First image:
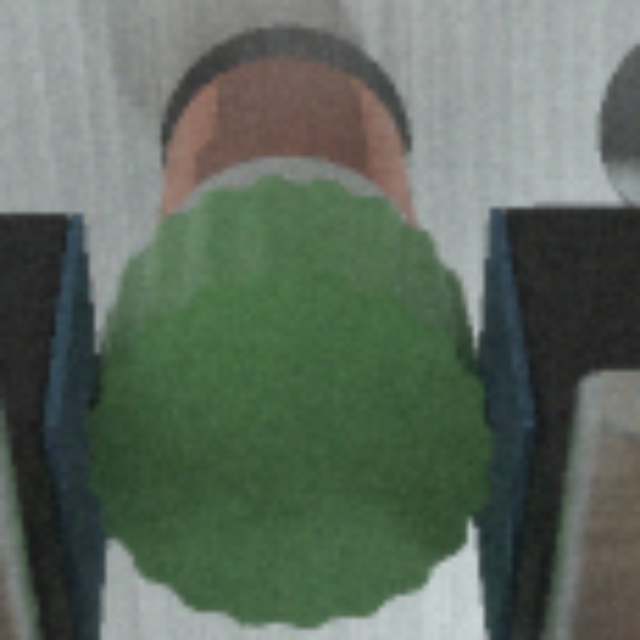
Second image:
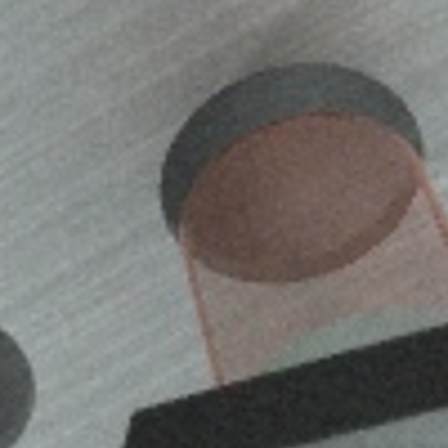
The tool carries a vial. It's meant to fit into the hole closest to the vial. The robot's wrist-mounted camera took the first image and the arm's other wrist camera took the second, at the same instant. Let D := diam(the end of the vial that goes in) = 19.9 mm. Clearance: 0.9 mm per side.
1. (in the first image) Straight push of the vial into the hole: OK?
Yes. It's lined up and straight, so guide it straight in.
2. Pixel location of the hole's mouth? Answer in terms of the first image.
(285, 146)
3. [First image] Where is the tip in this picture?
(285, 167)
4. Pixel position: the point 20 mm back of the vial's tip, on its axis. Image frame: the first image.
(287, 266)
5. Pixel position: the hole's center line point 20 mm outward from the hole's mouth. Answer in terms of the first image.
(287, 240)
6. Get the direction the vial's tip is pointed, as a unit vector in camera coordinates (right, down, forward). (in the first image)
[-0.02, -0.46, 0.89]
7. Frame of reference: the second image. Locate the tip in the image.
(304, 213)
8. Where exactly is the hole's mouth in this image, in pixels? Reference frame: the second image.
(293, 179)
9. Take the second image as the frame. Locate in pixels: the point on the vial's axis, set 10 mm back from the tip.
(333, 294)
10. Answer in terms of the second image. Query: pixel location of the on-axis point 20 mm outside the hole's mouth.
(352, 342)
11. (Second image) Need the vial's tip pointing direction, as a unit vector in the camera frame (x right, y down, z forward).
[-0.28, -0.71, 0.65]
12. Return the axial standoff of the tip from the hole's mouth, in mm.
4.6
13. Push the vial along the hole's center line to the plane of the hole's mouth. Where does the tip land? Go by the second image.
(292, 179)
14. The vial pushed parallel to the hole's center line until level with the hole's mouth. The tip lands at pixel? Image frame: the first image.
(285, 147)
